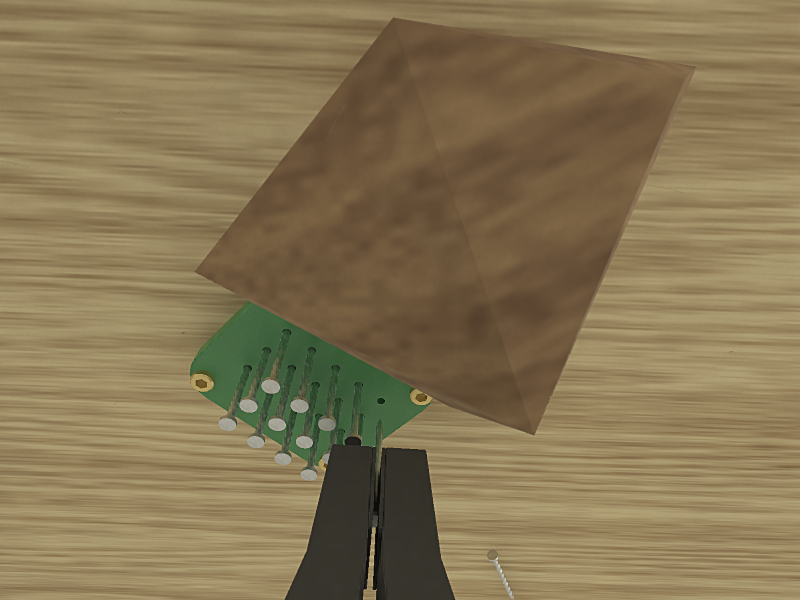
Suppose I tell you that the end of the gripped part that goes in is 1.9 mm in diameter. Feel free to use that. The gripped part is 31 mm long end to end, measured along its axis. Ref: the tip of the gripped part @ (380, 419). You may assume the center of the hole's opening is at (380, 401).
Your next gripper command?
It's lined up and straight, so slide it straight in.
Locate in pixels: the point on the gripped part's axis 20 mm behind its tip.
(376, 480)
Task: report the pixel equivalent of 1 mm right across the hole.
3.6
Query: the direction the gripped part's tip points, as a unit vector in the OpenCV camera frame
[0.01, -0.54, 0.84]
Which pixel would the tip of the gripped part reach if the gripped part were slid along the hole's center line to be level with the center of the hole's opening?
(380, 401)
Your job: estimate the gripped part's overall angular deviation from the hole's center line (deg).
0°
